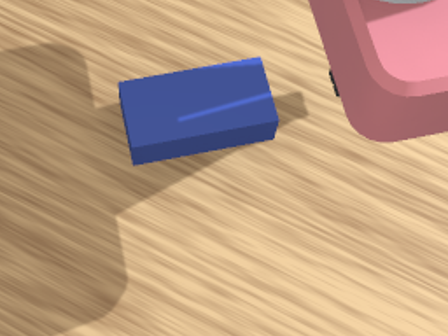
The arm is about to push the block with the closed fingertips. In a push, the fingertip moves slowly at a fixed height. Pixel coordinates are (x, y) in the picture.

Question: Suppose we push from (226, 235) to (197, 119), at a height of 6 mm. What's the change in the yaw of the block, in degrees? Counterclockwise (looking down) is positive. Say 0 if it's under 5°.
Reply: 0

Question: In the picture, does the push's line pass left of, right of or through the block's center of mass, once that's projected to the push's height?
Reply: Through it
